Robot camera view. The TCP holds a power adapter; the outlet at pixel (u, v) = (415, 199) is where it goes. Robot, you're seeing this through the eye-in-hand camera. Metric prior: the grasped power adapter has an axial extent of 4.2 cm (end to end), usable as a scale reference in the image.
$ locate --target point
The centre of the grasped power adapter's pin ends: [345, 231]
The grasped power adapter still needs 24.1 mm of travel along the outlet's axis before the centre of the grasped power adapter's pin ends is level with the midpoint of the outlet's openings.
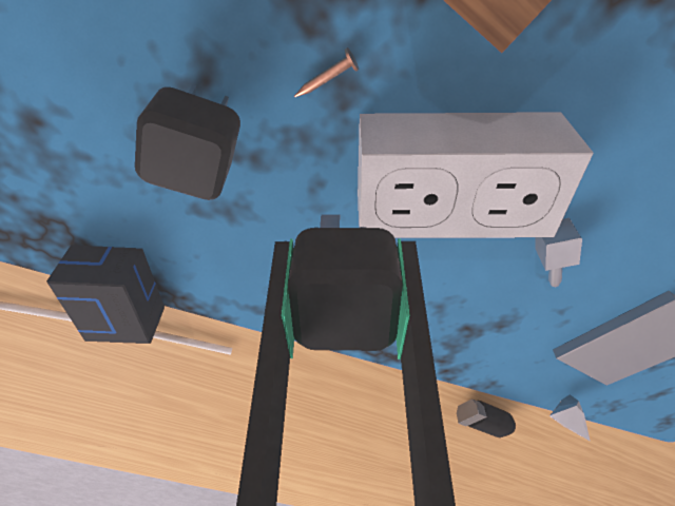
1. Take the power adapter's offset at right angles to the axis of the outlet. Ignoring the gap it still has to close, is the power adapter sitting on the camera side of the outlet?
Yes

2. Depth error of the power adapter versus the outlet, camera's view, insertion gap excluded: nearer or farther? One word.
nearer

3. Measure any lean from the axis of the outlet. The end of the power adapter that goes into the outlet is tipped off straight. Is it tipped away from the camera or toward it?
away

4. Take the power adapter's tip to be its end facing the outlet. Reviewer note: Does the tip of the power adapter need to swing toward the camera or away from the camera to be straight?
The tip needs to swing 7° toward the camera.

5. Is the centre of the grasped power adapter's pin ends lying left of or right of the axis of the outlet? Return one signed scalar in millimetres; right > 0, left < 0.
-26.6

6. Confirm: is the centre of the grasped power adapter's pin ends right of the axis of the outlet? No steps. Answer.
no

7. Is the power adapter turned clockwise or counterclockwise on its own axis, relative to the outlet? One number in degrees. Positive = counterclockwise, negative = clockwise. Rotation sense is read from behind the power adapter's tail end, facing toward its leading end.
0
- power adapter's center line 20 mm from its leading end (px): [345, 268]
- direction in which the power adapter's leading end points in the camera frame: [0.02, -0.61, 0.79]
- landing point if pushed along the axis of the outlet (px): [345, 190]
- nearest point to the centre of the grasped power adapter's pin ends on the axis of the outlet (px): [424, 241]
